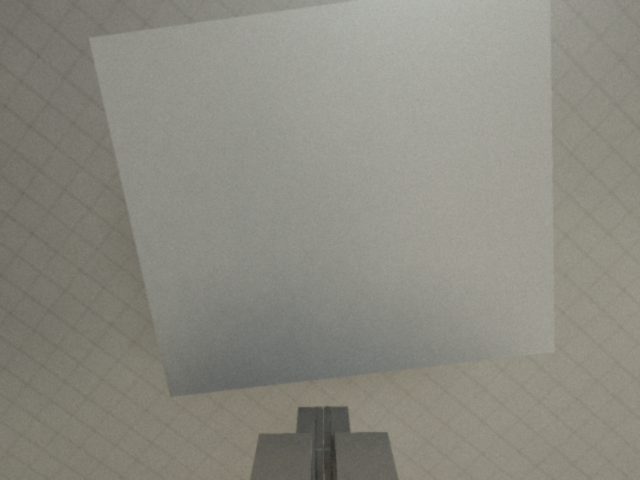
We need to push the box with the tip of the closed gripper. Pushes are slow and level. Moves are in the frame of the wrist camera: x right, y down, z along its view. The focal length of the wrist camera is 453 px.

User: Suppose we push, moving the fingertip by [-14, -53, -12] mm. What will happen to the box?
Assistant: It slides, and turns clockwise by about 10° (seen from above).

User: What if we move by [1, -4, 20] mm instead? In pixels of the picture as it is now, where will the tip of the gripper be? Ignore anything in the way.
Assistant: [325, 391]

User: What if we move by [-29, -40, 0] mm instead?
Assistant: [243, 312]
